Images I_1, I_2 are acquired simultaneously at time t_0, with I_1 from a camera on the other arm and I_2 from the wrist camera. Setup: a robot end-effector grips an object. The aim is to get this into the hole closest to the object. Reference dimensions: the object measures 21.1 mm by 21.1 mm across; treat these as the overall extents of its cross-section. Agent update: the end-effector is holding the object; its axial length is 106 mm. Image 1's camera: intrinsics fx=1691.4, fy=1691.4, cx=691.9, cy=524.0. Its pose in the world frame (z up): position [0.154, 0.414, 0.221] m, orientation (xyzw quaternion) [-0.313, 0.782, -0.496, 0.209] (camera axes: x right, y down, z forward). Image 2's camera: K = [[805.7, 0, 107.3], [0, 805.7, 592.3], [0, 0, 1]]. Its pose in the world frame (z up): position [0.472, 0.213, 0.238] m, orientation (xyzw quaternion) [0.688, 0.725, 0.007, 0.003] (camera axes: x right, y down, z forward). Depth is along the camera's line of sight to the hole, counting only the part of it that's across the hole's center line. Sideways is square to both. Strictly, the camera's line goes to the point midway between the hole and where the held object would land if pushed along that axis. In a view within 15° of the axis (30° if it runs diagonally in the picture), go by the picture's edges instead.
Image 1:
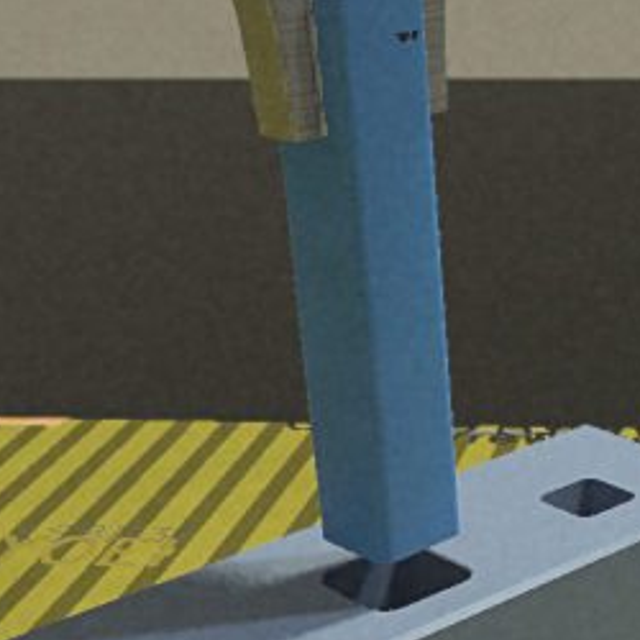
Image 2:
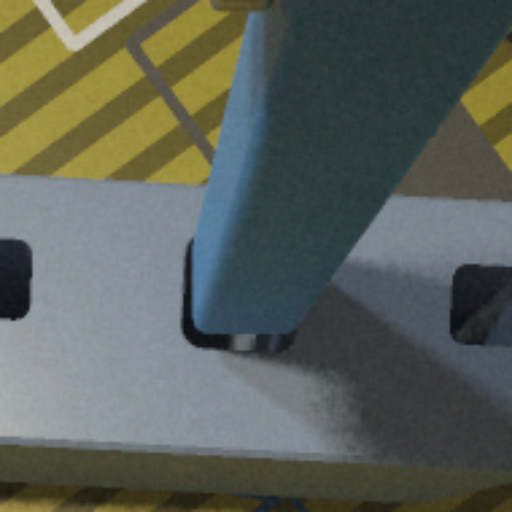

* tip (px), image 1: [391, 534]
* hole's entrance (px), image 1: [396, 575]
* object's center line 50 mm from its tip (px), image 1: [369, 292]
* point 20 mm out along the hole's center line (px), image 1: [387, 484]
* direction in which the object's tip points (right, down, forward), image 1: [0.01, 0.91, 0.42]
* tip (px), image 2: [246, 280]
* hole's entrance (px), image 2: [241, 292]
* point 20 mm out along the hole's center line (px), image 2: [260, 253]
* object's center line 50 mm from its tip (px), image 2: [308, 141]
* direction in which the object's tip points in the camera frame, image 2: [0.00, -0.01, 1.00]
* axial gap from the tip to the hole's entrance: 9 mm
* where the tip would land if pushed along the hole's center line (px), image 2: [238, 296]
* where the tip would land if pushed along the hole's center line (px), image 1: [395, 573]

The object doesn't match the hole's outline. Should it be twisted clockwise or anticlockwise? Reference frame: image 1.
clockwise

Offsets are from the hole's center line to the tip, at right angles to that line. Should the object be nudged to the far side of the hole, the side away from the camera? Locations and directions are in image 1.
No

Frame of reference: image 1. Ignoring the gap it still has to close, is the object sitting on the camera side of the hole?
No

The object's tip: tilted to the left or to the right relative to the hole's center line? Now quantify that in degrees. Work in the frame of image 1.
left, 0.6 degrees

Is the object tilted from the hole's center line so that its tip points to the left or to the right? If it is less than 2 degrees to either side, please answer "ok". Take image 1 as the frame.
ok
